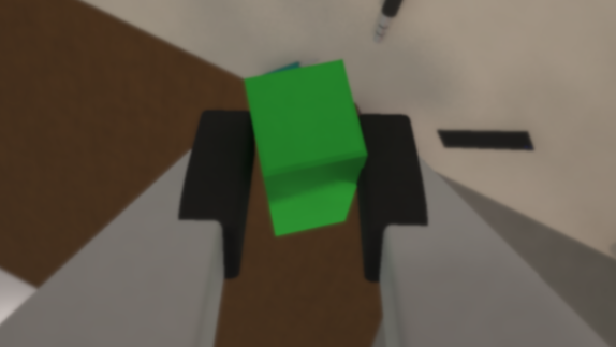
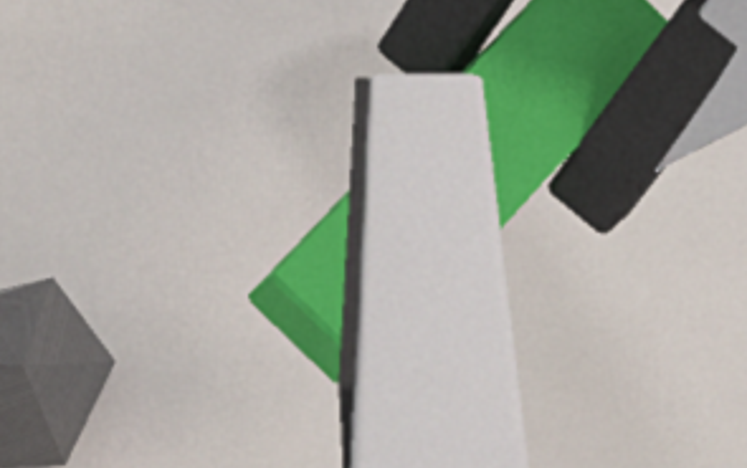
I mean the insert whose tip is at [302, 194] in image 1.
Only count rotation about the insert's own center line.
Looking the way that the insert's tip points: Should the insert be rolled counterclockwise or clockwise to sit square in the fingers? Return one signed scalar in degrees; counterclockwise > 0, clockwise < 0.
-13.5
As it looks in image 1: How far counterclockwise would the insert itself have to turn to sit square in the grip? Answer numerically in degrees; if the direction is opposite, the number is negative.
-13.5
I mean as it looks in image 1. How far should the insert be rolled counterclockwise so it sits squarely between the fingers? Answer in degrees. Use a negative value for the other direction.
-13.5
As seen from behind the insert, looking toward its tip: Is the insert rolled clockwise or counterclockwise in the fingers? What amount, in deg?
13.5 degrees counterclockwise
